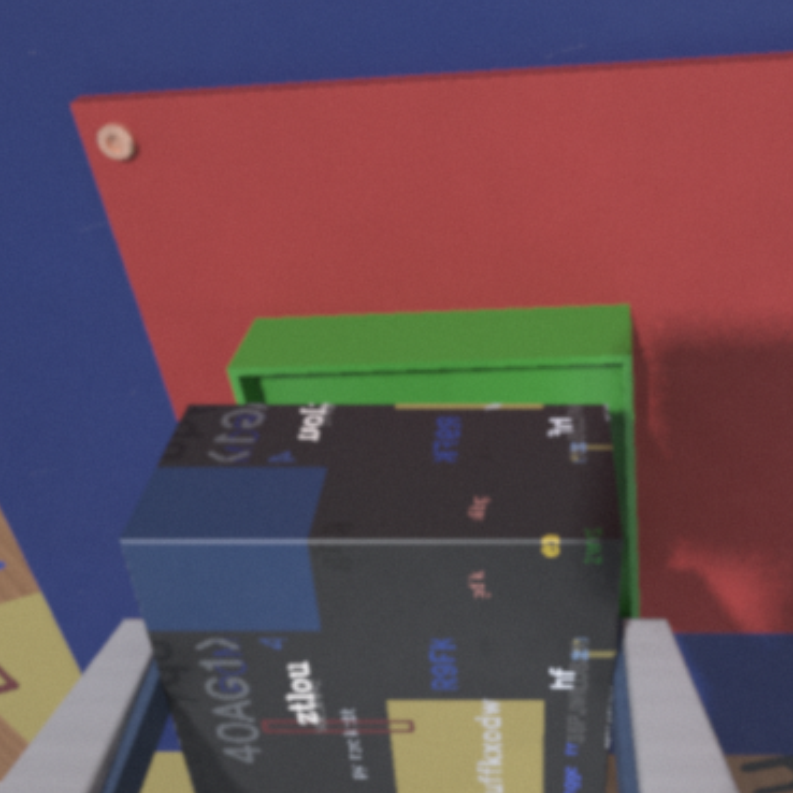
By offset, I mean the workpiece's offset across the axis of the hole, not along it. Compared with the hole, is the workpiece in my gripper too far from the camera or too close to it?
It's too close to the camera.

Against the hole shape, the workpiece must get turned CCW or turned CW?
CCW

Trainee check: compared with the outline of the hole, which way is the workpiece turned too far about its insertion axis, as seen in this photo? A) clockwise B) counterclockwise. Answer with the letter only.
A

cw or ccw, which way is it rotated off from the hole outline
cw

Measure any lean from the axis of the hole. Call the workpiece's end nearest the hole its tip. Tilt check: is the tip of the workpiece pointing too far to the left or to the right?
left

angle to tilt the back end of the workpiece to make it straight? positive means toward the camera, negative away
-1.7°

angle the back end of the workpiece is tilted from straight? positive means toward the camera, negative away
+1.7°

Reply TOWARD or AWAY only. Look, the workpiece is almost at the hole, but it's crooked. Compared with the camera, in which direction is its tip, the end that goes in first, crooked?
AWAY

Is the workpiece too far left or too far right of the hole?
left

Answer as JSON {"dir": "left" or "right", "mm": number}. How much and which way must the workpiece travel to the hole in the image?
{"dir": "right", "mm": 4.5}
